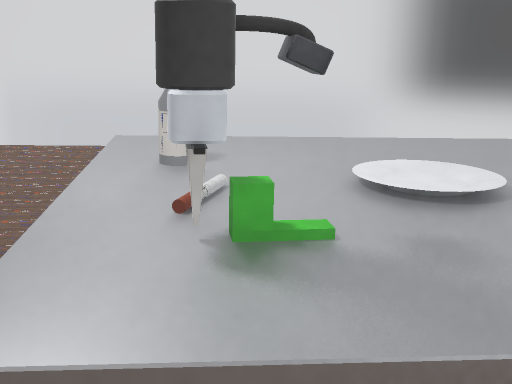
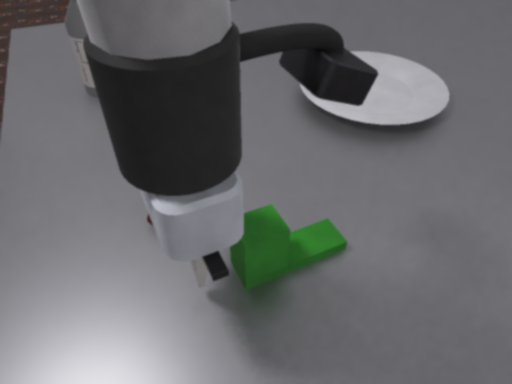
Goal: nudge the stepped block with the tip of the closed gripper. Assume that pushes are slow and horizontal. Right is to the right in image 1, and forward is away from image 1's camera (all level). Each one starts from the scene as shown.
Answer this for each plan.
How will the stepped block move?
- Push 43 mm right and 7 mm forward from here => It slides along with almost no turn.
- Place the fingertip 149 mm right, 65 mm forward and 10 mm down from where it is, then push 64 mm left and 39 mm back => It slides, and turns clockwise by about 15° (seen from above).
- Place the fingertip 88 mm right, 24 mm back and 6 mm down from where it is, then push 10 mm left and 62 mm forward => It slides, and turns counterclockwise by about 50° (seen from above).
